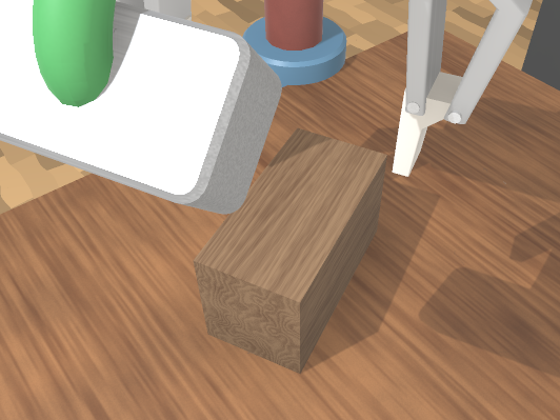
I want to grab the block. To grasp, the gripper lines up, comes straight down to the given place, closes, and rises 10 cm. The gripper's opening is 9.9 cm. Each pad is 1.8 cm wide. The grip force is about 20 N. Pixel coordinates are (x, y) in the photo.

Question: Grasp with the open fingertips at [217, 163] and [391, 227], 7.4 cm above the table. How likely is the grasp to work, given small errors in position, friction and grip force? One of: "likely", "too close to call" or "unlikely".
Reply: unlikely
